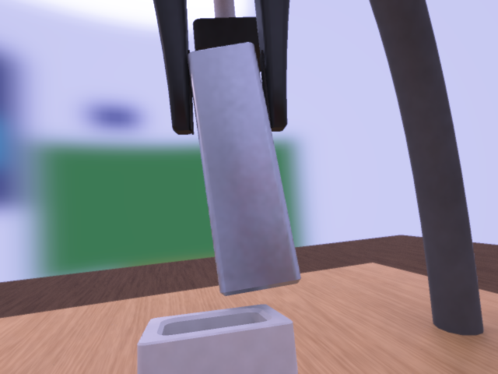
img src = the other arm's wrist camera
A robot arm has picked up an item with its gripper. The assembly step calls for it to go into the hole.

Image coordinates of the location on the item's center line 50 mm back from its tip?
x=236, y=141
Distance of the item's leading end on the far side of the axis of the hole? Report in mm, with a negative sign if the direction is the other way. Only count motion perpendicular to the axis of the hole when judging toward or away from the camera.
13.8
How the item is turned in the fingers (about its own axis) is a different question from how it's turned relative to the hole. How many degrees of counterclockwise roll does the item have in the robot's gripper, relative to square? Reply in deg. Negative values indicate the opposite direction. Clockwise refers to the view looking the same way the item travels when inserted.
-8
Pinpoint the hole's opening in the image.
x=214, y=319
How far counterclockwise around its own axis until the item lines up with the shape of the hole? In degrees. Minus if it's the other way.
14
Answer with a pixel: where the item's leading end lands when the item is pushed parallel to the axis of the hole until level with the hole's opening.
x=262, y=304
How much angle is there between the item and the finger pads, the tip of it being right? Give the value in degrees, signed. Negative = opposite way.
5
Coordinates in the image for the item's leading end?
x=261, y=287
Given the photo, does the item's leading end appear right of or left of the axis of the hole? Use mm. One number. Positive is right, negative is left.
13.9
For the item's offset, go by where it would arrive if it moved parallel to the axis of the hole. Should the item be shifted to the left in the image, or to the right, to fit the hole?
It should be shifted to the left.
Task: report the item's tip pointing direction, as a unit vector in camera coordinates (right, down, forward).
[0.17, 0.96, -0.22]
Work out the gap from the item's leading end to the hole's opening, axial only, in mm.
5.2 mm
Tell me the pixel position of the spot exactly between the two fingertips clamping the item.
x=231, y=131
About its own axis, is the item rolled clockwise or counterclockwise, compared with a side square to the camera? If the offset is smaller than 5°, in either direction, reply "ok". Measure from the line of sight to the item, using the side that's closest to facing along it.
ok
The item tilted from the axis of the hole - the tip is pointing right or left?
Right
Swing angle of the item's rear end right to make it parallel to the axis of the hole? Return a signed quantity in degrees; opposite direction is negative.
5
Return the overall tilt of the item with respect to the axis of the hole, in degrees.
5°
